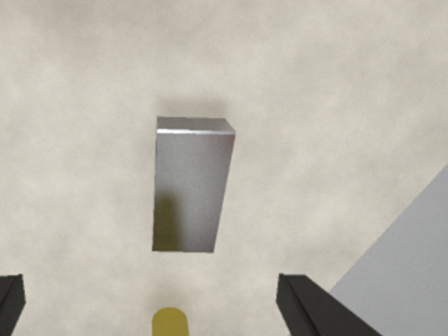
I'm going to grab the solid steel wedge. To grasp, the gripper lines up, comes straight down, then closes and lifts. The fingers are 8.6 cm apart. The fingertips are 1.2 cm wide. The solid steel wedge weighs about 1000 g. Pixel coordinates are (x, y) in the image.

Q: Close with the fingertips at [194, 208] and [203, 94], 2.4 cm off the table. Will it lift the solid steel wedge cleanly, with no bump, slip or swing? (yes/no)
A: no
